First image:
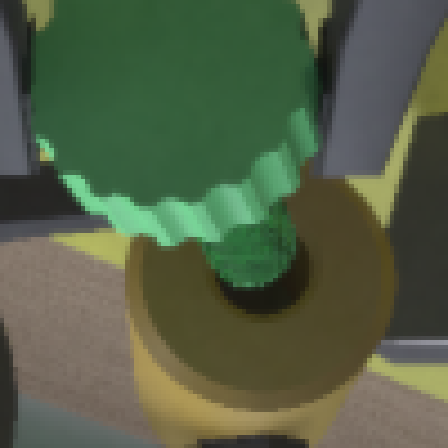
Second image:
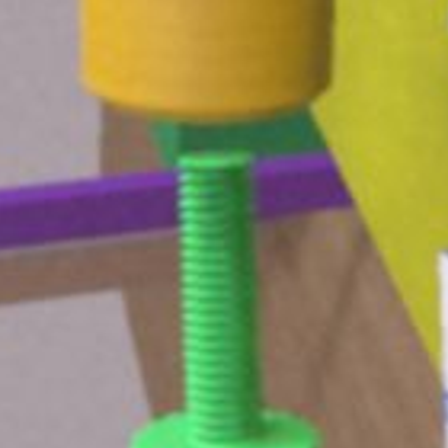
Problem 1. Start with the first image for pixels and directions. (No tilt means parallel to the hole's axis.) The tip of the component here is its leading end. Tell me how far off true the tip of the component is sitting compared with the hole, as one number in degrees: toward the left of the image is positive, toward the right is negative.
-12°
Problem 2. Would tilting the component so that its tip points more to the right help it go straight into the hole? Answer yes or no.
no
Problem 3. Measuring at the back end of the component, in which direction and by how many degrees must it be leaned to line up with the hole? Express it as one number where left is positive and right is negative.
-12°
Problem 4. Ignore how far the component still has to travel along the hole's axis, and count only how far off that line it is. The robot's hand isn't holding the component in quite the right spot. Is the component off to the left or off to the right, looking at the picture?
It's off to the left.
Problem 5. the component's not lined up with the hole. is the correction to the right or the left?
to the right
